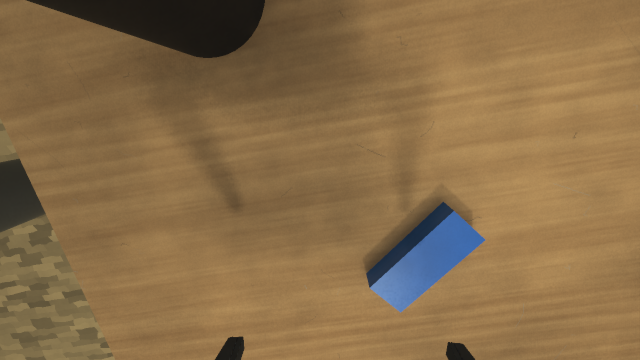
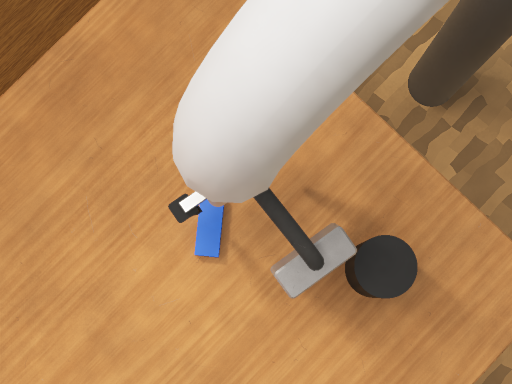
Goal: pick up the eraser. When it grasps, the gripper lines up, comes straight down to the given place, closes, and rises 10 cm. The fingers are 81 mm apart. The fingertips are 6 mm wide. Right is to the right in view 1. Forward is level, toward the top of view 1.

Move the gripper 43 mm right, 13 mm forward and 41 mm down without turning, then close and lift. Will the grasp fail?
No

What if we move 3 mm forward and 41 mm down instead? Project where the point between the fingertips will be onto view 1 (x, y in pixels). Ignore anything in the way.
(339, 276)

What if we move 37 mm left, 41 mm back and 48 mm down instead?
(276, 330)

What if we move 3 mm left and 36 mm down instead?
(333, 286)
